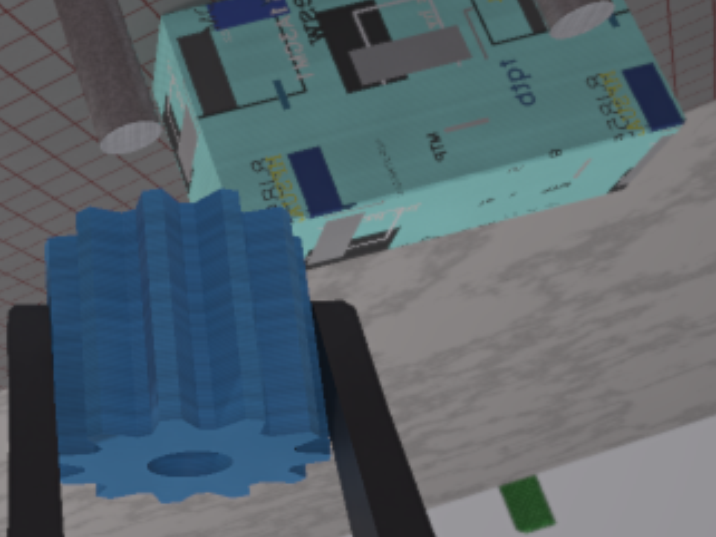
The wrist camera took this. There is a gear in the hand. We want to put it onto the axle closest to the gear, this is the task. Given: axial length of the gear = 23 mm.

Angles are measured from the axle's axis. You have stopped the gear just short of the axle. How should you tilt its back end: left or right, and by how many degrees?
Right, 12°
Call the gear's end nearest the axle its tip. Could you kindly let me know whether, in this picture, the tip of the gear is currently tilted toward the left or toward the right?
The tip is tilted toward the right.
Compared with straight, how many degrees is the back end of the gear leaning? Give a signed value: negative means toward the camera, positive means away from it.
-7°
